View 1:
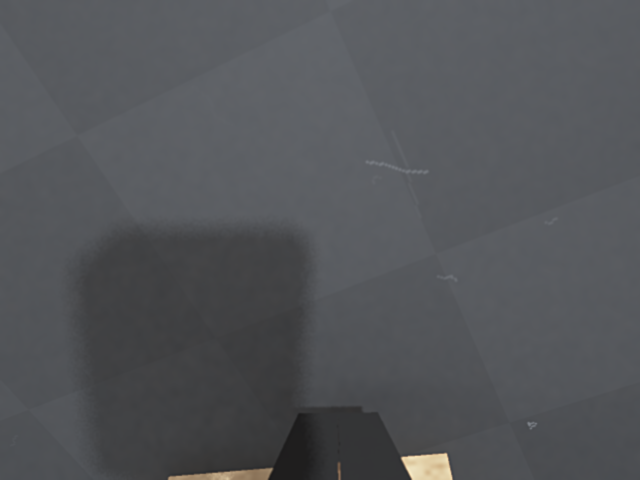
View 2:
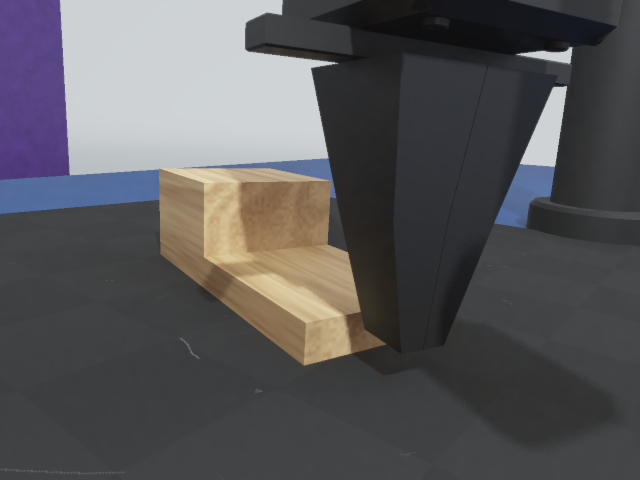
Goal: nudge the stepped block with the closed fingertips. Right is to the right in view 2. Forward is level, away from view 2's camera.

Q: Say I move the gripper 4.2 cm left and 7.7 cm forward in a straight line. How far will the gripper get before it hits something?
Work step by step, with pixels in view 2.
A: Path of the gripper's tip: [402, 340] to [272, 259]
Height above the table: 1.0 cm to 1.0 cm
After 0.7 cm, a finger hits the stepped block at [349, 313].
Answer: About 0.7 cm
